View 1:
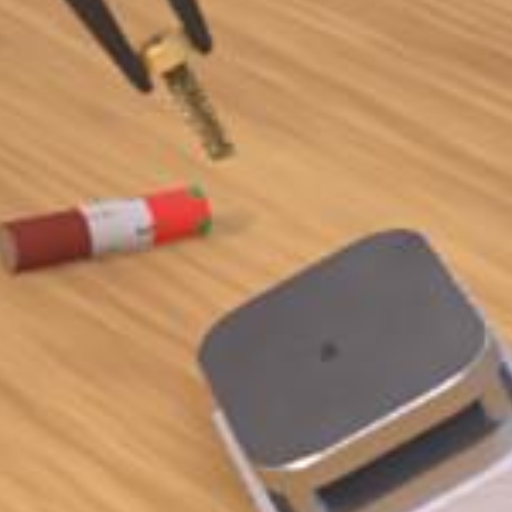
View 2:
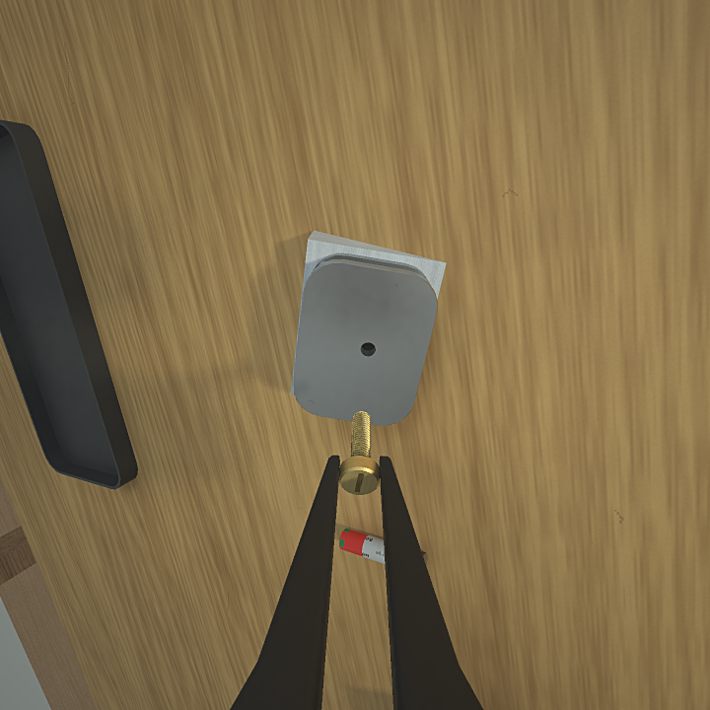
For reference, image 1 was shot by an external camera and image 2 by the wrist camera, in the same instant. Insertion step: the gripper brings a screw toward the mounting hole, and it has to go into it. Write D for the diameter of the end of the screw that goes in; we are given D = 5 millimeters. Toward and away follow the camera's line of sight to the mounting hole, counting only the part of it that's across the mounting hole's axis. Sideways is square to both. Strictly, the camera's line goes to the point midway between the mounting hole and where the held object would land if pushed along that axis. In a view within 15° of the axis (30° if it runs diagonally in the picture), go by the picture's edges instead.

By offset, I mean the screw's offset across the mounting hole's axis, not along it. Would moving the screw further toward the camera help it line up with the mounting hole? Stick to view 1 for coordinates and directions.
Yes

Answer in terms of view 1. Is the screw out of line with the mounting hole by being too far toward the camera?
No

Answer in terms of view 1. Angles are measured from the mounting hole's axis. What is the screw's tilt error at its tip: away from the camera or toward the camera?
The tip is off by 9° toward the camera.

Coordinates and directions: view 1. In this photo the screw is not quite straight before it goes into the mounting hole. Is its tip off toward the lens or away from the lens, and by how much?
Toward the lens, 9°
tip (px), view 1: (225, 157)
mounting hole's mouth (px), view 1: (328, 351)
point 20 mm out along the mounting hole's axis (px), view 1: (277, 260)
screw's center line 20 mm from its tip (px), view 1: (164, 53)
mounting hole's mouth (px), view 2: (368, 349)
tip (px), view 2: (361, 417)
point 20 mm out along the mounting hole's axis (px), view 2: (367, 373)
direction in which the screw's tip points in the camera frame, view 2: [0.04, -0.54, 0.84]
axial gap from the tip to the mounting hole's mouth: 39 mm
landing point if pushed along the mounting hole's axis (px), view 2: (363, 360)
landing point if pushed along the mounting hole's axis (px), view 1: (325, 338)

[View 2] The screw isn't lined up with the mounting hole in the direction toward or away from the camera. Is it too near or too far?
Too far

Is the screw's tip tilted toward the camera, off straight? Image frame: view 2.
Yes.

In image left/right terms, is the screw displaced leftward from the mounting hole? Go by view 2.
Yes

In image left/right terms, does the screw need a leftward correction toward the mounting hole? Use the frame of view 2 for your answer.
No
